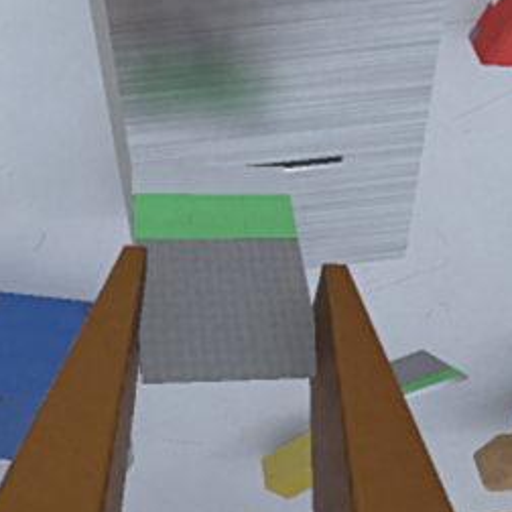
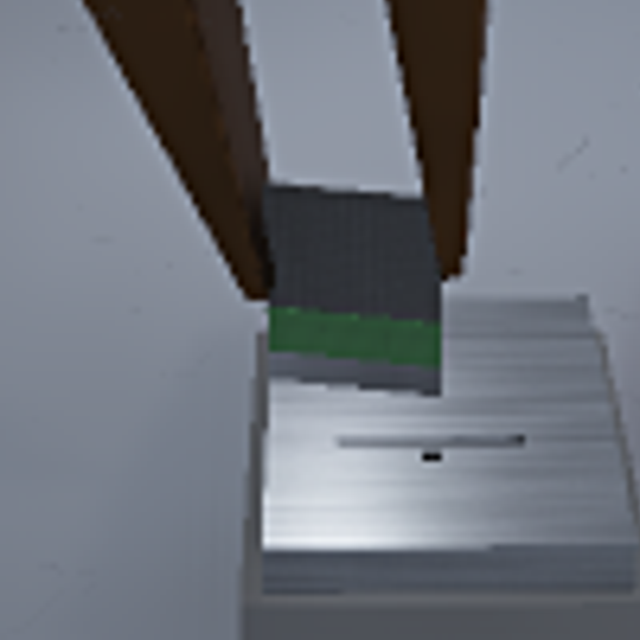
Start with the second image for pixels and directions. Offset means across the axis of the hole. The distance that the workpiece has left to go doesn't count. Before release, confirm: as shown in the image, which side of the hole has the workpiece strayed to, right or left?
Left
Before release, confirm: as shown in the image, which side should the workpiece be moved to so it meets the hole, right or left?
Right
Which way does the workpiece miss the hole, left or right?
left
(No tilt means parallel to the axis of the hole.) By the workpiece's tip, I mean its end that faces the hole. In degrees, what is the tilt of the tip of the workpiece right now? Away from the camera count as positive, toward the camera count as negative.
+10°
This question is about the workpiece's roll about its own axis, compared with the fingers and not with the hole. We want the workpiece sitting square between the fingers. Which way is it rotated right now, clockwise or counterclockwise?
Right now it's rotated clockwise, by 7°.
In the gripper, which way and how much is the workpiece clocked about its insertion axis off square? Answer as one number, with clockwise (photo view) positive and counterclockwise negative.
7°
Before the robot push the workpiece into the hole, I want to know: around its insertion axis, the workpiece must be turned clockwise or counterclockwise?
Counterclockwise
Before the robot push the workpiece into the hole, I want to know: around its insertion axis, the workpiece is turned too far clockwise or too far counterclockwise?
Too far clockwise
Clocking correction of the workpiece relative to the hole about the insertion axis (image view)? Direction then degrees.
CCW 11 deg
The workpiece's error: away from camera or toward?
Away from the camera.
